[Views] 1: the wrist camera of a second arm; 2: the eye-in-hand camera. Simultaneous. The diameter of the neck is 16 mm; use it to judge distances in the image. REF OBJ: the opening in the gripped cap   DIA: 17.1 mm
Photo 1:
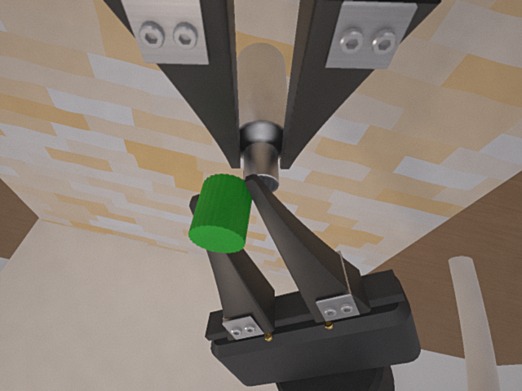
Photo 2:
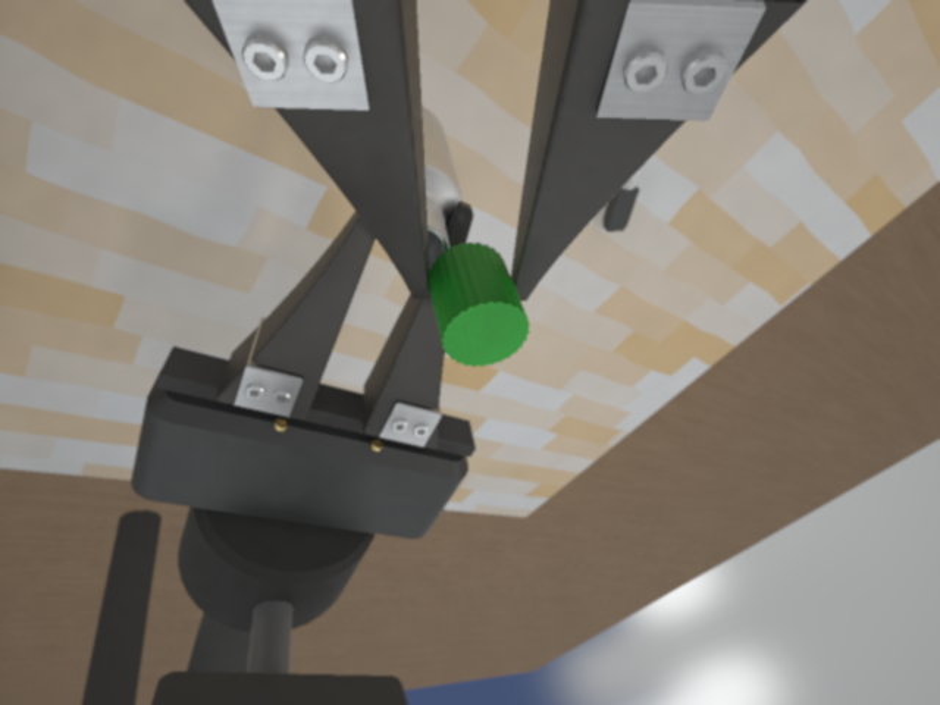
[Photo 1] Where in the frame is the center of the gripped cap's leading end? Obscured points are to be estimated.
[228, 190]

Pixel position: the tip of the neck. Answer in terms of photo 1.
[261, 185]

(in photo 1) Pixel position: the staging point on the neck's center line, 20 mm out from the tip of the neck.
[261, 227]

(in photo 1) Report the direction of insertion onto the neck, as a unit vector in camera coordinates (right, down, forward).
[0.00, -0.84, 0.54]

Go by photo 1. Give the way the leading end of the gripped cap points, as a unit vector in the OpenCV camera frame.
[0.11, -0.80, 0.59]

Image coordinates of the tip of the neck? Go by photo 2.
[419, 251]

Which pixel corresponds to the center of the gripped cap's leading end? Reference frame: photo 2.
[467, 275]

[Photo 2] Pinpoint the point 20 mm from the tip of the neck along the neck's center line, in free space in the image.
[424, 292]

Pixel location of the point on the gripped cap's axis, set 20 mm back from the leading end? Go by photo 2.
[482, 324]

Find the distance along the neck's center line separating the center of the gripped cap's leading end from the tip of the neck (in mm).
3 mm

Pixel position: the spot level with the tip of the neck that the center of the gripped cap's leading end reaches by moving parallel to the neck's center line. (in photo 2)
[465, 270]

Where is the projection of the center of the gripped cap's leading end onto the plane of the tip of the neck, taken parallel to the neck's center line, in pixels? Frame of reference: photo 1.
[228, 184]

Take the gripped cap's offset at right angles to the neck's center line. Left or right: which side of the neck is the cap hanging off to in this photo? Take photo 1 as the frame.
left

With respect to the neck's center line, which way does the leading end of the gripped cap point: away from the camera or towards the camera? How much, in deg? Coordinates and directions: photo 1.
Away, 3°

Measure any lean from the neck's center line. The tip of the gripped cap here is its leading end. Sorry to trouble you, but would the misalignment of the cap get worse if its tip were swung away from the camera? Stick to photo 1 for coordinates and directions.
Yes

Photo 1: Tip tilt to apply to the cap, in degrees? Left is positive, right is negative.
+7°

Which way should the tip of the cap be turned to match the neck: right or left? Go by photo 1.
Left
